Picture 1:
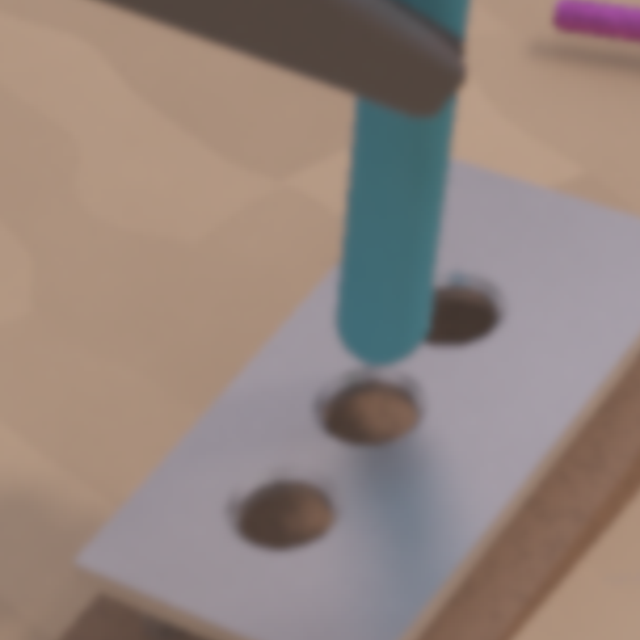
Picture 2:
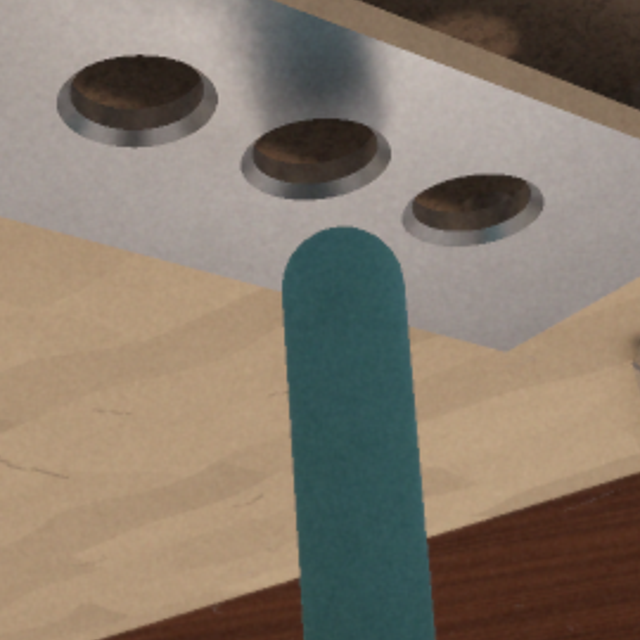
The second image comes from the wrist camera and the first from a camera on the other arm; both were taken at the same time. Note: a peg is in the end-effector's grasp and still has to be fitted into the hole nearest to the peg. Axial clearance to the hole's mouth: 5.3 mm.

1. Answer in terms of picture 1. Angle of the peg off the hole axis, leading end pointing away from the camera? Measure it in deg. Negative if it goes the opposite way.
0.4
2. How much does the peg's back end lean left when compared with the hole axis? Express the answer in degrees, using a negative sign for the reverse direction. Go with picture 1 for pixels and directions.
-7.4
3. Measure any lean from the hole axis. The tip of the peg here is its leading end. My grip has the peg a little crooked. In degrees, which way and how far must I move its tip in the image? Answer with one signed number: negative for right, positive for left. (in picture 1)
-7.4°
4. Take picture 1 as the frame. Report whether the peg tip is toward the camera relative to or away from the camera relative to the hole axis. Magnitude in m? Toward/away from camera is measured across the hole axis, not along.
Away, 0.001 m
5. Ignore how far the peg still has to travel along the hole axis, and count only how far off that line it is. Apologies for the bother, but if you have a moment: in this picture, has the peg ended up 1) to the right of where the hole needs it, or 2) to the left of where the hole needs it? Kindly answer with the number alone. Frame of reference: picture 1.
1
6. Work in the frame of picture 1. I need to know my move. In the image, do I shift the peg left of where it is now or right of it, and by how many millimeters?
Left of it, 1 mm
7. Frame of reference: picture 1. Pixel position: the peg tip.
(378, 353)
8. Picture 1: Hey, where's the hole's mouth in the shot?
(369, 406)
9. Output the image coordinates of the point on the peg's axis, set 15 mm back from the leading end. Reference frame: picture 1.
(392, 225)
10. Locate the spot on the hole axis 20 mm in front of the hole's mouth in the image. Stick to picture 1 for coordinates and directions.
(358, 239)
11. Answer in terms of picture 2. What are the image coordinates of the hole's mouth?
(315, 161)
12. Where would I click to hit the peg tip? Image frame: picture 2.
(338, 232)
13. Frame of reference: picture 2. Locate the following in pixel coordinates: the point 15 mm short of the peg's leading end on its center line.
(354, 435)
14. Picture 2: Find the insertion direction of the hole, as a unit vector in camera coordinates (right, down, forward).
[-0.05, -0.91, 0.40]
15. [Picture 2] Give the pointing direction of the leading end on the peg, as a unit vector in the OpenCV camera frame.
[-0.05, -0.96, 0.28]
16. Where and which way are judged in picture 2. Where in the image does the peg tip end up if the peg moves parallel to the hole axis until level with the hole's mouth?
(332, 168)
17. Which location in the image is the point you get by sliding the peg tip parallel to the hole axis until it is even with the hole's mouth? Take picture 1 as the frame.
(380, 395)
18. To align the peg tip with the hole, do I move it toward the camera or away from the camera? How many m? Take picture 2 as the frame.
Toward, 0.001 m
